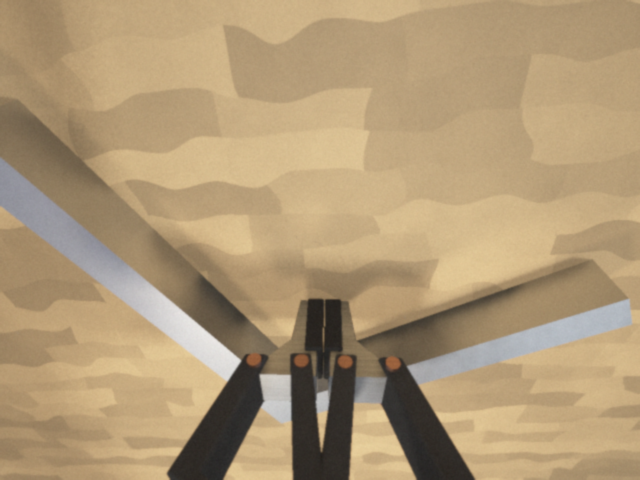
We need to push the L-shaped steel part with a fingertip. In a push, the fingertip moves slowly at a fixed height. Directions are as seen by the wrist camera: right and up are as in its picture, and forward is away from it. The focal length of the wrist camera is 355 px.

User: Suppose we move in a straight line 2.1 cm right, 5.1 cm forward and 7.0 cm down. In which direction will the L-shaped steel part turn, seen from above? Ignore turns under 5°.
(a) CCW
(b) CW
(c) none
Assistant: b

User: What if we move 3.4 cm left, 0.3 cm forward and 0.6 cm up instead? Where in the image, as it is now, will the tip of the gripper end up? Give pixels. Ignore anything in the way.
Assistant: [241, 297]

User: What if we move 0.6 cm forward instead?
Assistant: [324, 311]

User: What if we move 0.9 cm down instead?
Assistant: [324, 337]

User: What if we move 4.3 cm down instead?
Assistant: [324, 422]

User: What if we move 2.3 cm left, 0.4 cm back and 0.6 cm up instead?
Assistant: [265, 300]
